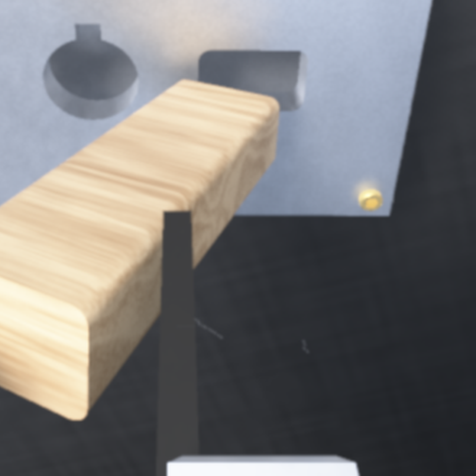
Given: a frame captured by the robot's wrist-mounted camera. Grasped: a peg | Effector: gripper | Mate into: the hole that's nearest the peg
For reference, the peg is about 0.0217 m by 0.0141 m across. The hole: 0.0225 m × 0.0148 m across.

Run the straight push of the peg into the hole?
No. Swing the peg's tail end 22.7° to the right and 17.4° further from the camera, pivoting on its tip. Move the peg 7 mm to the right and 3 mm nearer to the camera. Then guide it straight in.
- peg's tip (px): x=224, y=121
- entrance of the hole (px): x=251, y=81
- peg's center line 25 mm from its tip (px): x=169, y=174
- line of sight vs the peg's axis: 30.0°
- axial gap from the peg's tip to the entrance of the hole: 9 mm
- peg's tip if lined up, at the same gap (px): x=256, y=105
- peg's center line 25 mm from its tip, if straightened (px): x=234, y=210
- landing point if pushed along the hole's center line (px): x=221, y=96
